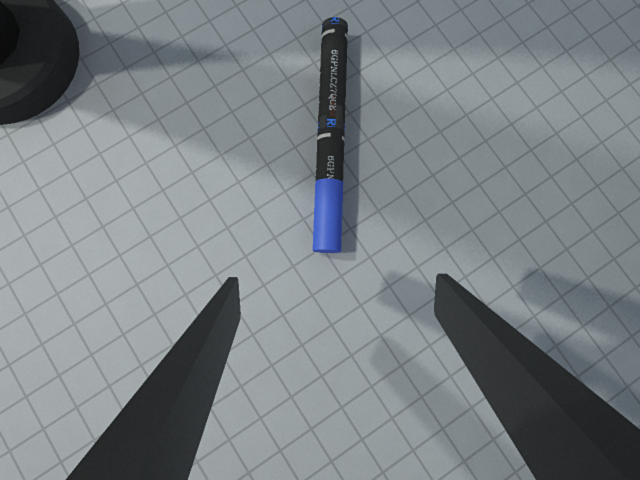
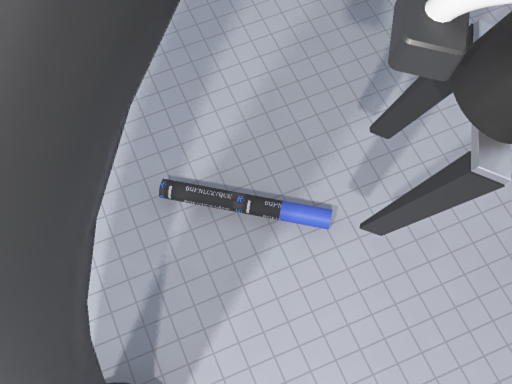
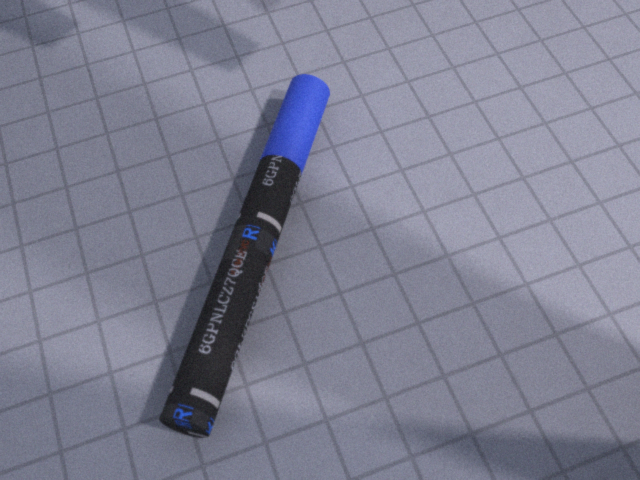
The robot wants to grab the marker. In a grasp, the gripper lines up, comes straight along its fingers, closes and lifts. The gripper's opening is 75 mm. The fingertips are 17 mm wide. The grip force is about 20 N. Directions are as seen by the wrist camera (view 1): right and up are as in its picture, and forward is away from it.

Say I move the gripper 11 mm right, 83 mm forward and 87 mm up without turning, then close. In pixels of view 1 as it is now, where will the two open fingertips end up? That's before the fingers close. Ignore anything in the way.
[287, 129] and [414, 127]

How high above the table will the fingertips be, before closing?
9 mm

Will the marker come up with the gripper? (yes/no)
yes

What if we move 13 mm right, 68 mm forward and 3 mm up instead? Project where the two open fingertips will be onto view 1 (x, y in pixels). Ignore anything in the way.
[288, 273] and [423, 270]

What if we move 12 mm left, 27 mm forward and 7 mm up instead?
[224, 271] and [390, 268]

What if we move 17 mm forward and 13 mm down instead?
[247, 321] and [423, 317]

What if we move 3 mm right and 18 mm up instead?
[247, 249] and [442, 245]

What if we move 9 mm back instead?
[234, 300] and [441, 296]

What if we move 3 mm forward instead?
[241, 295] and [432, 291]

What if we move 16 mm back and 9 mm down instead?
[230, 329] and [448, 324]
